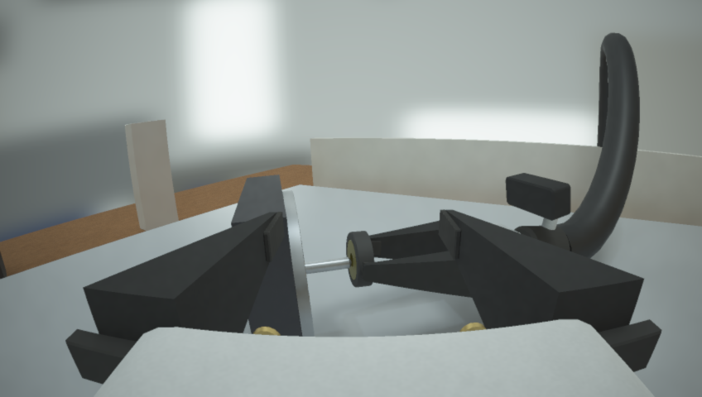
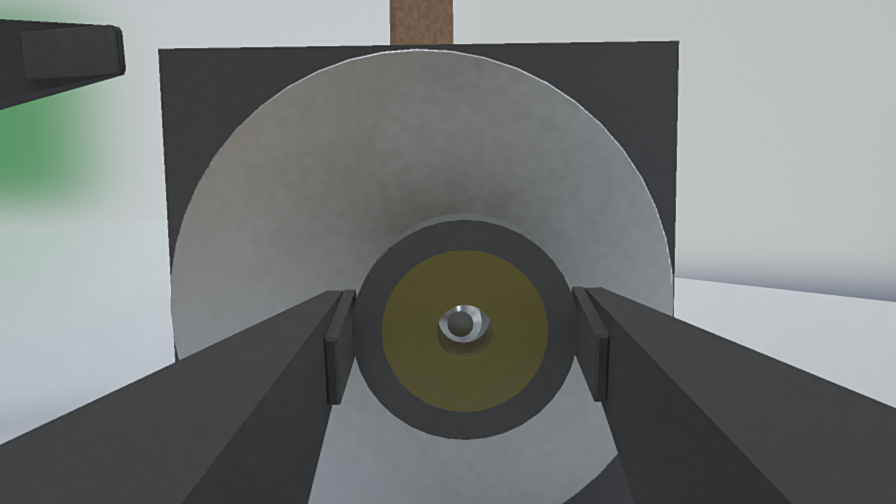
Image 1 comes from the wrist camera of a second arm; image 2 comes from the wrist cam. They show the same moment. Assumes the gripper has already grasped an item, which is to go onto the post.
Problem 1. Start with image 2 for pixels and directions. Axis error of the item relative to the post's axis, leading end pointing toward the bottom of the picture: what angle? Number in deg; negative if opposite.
-2

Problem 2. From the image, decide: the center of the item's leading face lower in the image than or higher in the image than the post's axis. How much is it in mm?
1.5 mm higher

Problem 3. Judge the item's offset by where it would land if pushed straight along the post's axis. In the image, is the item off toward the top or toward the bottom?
Top

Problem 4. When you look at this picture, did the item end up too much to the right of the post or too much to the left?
right

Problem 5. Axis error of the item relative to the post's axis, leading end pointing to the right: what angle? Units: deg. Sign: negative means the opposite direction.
0
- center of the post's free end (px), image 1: (350, 262)
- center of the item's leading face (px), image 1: (351, 259)
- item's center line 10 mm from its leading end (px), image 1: (364, 258)
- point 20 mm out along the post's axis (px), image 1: (377, 258)
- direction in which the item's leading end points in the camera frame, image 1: [-0.97, 0.06, -0.22]
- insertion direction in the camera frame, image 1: [-0.97, 0.10, -0.21]
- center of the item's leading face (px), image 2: (463, 317)
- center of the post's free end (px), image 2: (460, 324)
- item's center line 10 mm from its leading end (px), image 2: (464, 330)
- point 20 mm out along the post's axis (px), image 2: (461, 347)
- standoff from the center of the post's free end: 1.0 mm
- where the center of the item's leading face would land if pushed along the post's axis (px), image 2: (463, 316)
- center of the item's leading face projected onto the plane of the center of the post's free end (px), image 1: (350, 260)

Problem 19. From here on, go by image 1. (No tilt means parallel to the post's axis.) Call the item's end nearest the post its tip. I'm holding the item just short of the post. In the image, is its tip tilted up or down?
Up

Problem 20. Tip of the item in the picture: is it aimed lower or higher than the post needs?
higher
